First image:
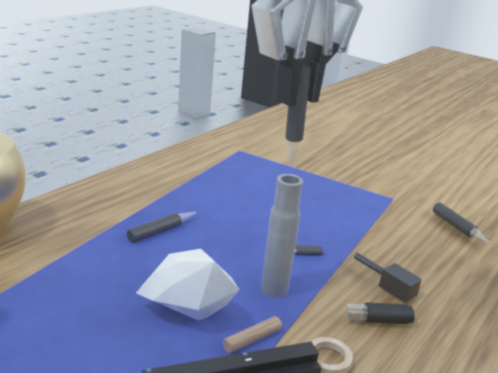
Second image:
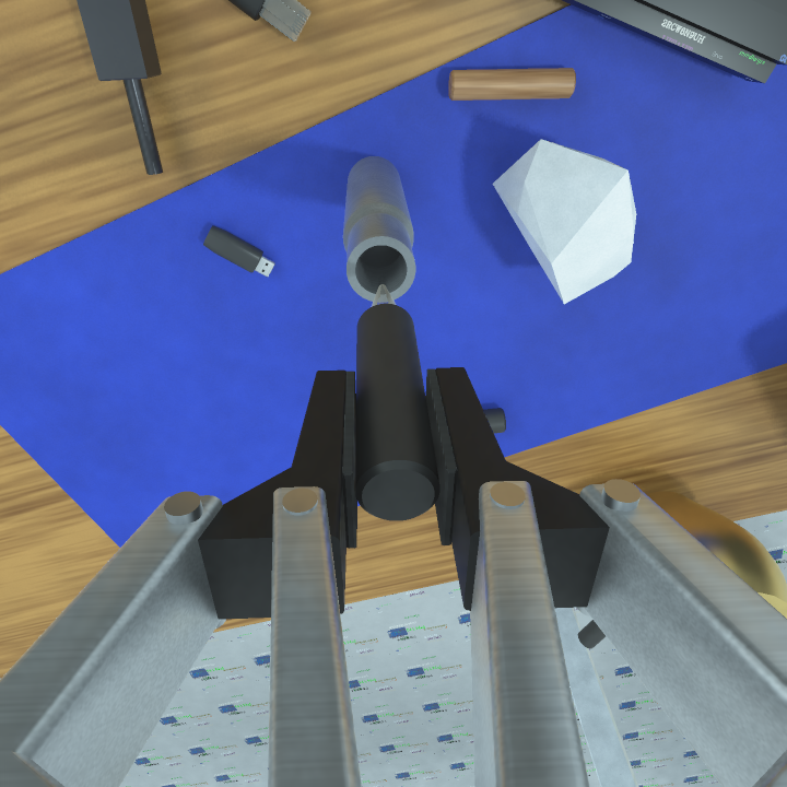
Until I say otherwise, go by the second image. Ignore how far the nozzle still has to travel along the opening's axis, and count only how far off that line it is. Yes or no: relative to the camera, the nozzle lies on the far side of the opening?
Yes
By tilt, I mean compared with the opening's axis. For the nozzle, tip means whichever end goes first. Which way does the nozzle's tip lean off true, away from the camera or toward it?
Toward
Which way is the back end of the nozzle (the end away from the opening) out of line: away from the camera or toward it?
Away from the camera
